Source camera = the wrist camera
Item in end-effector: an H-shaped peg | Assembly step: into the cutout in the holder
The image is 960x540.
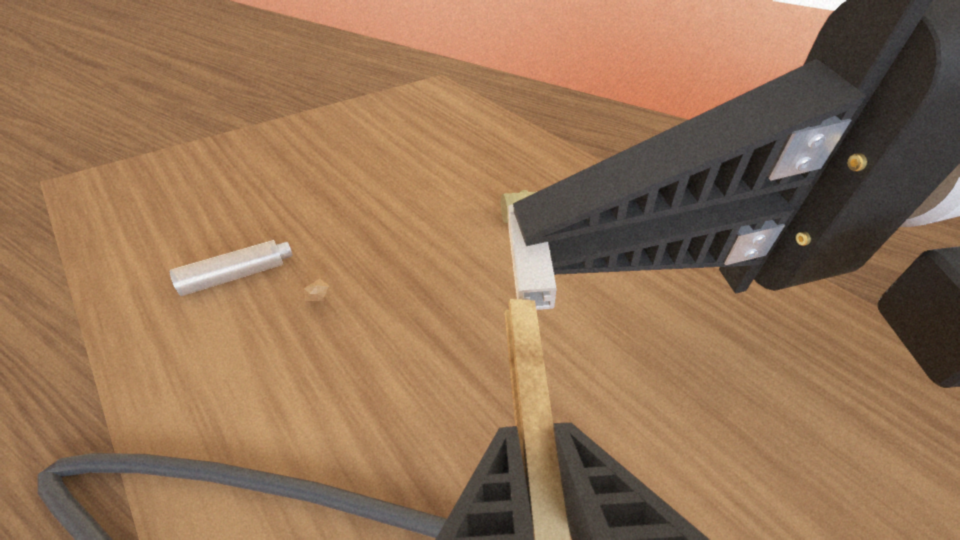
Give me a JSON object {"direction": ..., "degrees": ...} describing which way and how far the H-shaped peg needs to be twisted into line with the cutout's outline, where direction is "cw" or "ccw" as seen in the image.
{"direction": "ccw", "degrees": 13}
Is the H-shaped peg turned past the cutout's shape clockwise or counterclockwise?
clockwise
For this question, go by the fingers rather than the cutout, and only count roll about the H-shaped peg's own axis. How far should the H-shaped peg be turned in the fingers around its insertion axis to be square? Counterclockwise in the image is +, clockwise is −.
13°
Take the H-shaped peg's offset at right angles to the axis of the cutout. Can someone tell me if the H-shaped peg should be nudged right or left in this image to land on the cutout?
It should be nudged right.
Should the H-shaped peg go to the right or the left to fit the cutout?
It should go to the right.
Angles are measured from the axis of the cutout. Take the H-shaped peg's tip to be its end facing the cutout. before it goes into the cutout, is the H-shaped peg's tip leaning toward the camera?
no
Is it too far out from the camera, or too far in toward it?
Too far in toward the camera, 2 mm.
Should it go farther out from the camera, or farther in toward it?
Farther out from the camera, 2 mm.
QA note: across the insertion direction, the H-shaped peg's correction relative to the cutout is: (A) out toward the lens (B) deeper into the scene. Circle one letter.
B
